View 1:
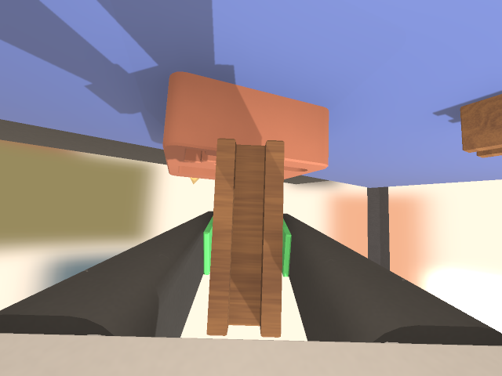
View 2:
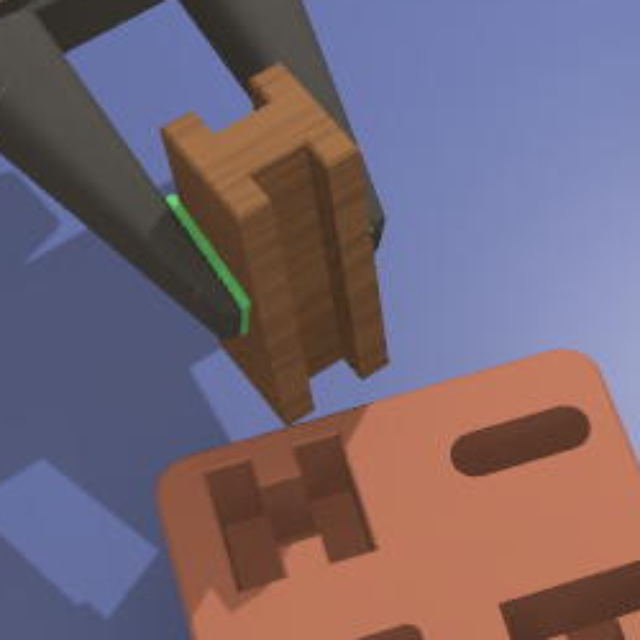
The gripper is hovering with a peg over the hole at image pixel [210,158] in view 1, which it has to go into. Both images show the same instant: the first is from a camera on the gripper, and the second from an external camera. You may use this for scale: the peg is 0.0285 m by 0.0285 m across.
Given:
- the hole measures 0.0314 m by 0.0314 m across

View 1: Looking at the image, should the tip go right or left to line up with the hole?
Left
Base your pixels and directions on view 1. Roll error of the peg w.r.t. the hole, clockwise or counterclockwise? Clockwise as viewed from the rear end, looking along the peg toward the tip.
Counterclockwise
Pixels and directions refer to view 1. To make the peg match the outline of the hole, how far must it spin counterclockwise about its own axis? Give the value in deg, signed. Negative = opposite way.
-19
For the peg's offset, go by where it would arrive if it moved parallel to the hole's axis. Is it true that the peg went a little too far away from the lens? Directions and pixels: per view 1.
No
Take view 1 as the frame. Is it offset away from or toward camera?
Toward
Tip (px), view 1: (250, 148)
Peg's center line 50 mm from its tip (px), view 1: (246, 253)
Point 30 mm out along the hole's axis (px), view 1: (207, 205)
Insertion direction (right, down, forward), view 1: [0.05, -0.99, 0.11]
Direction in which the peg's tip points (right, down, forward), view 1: [0.04, -0.99, 0.11]
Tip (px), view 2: (304, 355)
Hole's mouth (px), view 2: (289, 509)
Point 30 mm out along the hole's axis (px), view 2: (270, 443)
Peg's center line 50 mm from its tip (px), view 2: (277, 225)
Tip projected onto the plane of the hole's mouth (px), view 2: (305, 359)
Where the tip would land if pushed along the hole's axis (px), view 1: (250, 146)
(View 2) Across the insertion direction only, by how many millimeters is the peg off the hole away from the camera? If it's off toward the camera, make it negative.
+37.9 mm
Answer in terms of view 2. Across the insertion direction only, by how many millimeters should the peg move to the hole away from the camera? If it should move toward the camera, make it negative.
-37.9 mm
